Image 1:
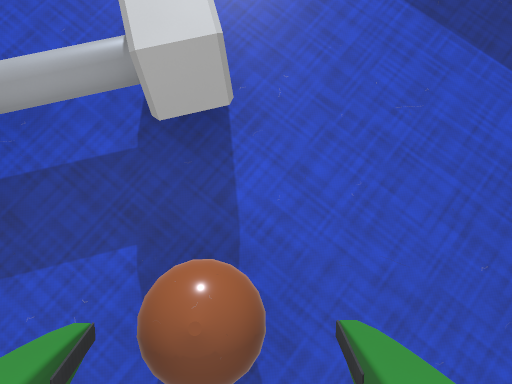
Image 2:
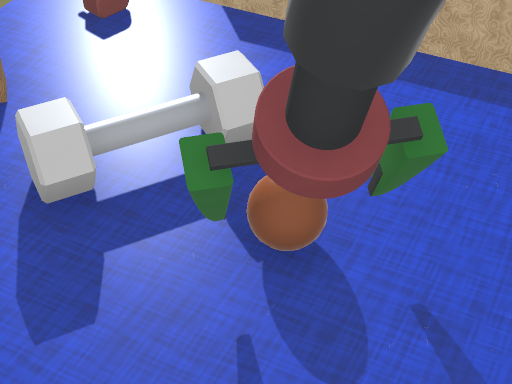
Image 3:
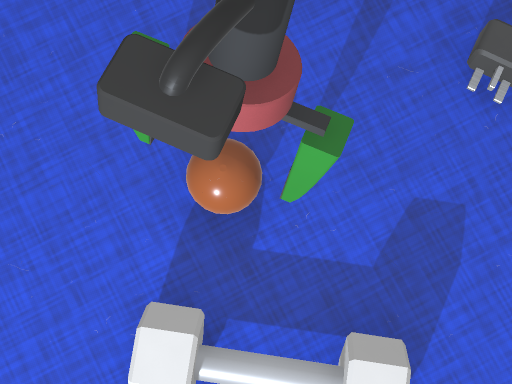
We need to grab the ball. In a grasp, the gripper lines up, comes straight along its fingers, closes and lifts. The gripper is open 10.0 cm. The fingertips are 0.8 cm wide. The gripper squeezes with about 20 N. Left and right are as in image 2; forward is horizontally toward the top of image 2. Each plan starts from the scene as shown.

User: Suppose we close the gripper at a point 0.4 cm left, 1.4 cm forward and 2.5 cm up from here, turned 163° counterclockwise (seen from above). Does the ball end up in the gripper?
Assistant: No

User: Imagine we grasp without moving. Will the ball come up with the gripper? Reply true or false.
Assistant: true

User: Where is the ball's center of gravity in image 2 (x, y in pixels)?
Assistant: (287, 210)

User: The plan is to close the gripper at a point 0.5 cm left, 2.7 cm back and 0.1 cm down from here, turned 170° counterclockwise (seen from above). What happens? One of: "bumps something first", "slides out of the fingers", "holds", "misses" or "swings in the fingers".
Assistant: slides out of the fingers

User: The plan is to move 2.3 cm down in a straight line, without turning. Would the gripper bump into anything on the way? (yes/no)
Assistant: no

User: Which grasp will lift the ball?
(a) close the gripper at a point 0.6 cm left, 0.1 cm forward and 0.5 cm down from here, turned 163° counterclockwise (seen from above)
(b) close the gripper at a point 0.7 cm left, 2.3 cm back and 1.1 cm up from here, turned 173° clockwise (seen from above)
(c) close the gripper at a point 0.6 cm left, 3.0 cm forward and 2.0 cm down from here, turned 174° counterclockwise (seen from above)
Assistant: (a)

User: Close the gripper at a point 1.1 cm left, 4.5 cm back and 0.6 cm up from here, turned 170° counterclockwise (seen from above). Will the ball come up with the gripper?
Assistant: No

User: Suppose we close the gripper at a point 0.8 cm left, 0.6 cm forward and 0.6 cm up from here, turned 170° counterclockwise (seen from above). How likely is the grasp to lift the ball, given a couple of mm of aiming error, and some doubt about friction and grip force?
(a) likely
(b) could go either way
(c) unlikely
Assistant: b

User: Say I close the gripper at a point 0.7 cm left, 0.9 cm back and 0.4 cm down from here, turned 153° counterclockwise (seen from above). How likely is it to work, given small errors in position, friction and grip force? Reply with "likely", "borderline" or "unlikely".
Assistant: likely

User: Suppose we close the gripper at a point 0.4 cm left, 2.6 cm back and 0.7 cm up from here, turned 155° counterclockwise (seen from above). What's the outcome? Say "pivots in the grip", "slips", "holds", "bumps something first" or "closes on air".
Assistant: slips

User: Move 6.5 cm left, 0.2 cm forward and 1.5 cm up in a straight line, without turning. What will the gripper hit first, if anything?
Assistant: The ball

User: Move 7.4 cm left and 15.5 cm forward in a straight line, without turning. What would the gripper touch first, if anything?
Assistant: The dumbbell

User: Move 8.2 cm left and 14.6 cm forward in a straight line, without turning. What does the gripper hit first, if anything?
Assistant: The dumbbell
